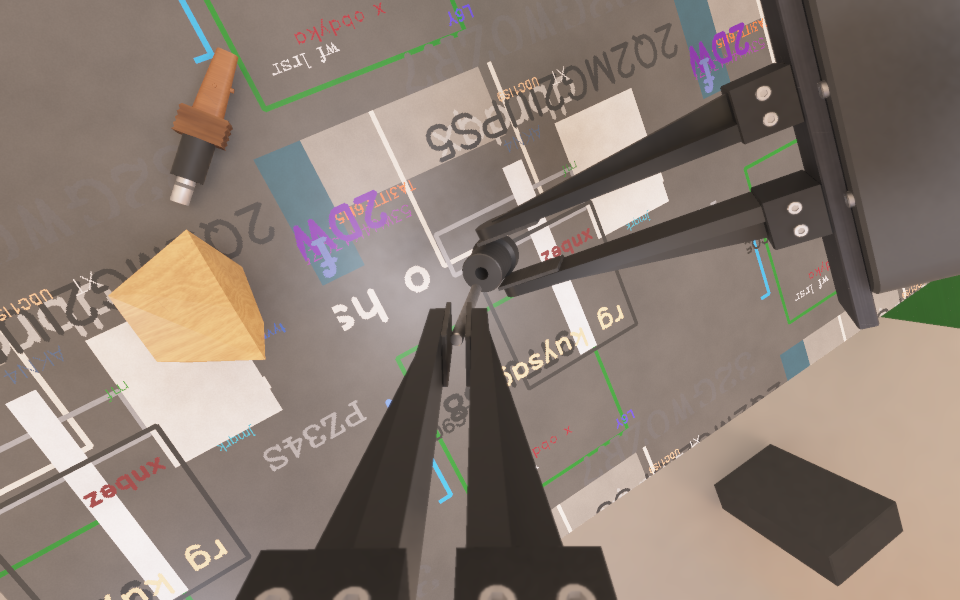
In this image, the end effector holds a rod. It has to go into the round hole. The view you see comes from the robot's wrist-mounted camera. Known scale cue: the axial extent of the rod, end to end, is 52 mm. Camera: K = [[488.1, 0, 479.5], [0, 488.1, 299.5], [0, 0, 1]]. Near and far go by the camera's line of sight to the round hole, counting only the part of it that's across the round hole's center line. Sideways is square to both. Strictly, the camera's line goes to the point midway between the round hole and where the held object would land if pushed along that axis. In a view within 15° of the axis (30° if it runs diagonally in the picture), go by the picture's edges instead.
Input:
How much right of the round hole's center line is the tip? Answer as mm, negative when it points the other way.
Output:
2.0
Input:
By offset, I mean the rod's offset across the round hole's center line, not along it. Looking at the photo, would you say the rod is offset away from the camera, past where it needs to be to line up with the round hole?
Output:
Yes
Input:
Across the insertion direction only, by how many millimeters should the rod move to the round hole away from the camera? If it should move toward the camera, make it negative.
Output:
-3.0 mm
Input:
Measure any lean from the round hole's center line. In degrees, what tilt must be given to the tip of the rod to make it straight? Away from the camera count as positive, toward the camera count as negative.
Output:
-14°
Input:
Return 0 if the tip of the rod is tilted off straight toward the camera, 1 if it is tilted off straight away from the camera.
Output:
1
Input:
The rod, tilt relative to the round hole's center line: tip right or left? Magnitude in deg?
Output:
left, 5°
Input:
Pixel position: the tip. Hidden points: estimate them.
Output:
(476, 288)
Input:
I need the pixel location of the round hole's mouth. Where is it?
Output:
(481, 273)
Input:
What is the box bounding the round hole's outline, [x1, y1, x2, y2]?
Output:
[475, 267, 488, 280]
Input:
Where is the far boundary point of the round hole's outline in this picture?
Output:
(478, 278)
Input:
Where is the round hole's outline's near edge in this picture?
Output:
(485, 268)
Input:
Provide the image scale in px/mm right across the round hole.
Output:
2.5
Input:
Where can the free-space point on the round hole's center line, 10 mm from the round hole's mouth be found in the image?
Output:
(473, 283)
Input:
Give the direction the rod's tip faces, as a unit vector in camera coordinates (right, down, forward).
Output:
[0.11, -0.31, 0.94]
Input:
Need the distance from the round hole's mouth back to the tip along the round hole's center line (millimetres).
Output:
7.1 mm
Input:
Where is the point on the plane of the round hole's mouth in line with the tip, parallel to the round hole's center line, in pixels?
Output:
(481, 281)
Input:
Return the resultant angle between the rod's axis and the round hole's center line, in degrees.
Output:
15°
